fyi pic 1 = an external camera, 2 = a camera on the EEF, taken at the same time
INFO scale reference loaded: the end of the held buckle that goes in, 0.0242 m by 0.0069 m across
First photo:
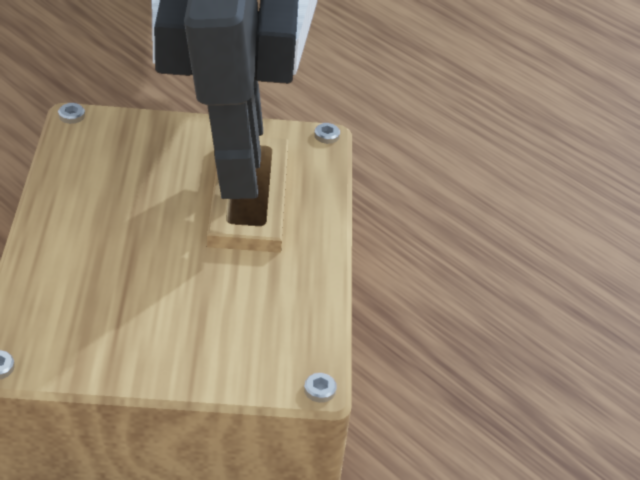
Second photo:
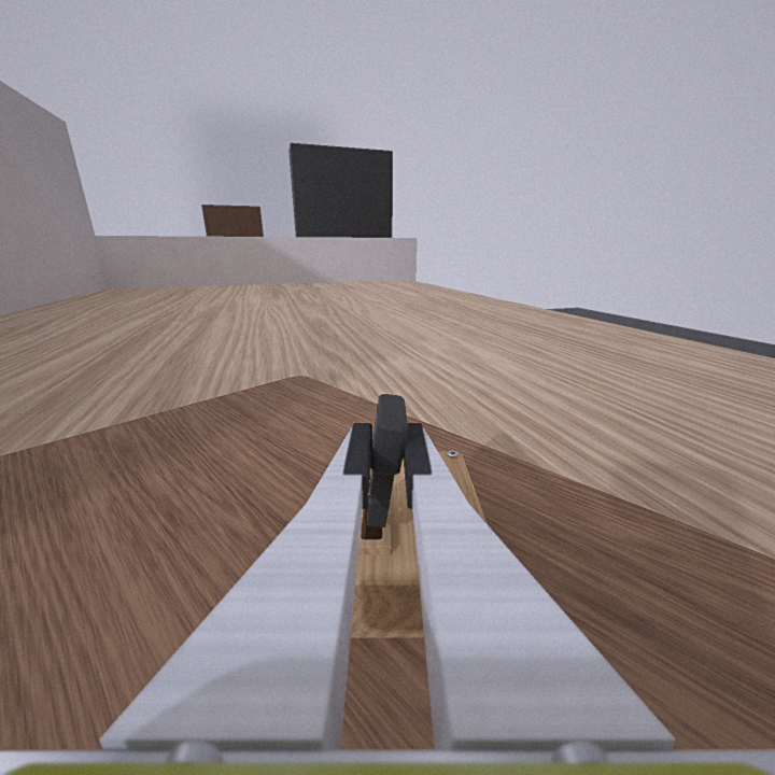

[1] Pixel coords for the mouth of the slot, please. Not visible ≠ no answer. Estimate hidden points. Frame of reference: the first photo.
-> (249,183)
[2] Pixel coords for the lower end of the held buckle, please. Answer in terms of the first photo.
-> (243,162)
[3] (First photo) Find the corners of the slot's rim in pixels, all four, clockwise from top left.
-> (234,143), (272,146), (266,227), (225,224)
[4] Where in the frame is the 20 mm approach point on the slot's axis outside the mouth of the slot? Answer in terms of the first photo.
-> (254,101)
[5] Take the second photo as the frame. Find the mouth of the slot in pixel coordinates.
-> (372,515)
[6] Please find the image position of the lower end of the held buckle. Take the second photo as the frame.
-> (376,506)
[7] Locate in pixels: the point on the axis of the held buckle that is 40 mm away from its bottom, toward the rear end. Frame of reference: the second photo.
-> (392,411)
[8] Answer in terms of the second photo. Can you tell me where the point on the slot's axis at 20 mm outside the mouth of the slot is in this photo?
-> (372,471)
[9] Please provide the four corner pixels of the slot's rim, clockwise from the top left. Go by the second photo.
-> (364,495), (383,495), (382,539), (360,539)
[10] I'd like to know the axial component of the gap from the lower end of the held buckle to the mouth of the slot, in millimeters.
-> 4.7 mm
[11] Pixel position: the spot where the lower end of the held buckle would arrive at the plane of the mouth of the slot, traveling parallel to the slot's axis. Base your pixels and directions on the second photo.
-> (376,516)
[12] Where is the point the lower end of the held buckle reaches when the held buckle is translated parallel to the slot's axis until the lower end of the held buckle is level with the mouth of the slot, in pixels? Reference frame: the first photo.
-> (242,181)
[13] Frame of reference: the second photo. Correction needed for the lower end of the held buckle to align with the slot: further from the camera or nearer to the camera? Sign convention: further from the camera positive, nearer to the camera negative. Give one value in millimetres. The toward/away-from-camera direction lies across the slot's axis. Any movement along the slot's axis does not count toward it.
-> 0.6
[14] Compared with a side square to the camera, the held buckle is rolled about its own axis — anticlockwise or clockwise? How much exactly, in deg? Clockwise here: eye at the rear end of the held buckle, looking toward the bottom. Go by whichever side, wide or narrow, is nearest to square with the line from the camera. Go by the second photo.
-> anticlockwise, 4°
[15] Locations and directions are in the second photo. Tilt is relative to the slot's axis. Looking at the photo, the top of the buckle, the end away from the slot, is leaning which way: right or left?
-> right
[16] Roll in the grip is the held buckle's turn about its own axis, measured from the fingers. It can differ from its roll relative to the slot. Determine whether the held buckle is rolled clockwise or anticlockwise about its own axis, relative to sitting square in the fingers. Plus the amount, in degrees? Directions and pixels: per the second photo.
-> 0°
